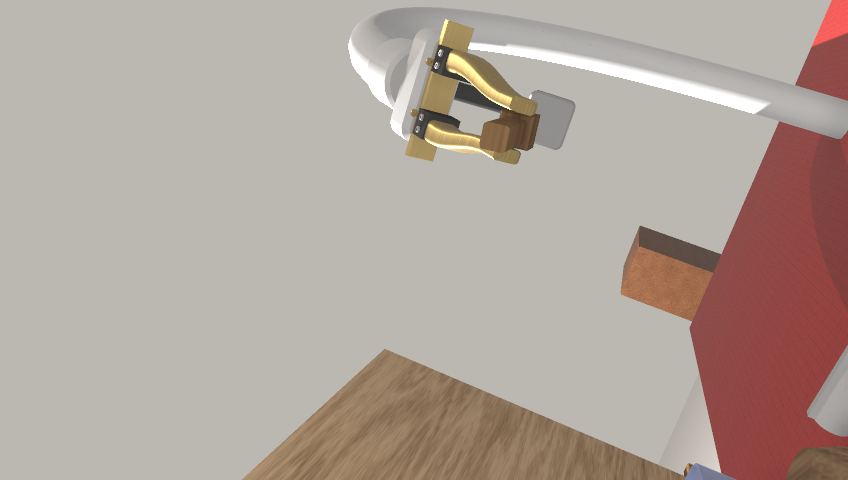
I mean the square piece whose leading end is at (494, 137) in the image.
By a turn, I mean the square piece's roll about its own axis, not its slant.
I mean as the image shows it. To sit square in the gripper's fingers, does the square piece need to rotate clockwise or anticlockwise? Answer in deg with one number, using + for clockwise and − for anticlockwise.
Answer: 6
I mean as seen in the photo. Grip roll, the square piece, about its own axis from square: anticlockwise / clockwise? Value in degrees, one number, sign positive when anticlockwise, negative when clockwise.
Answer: 6
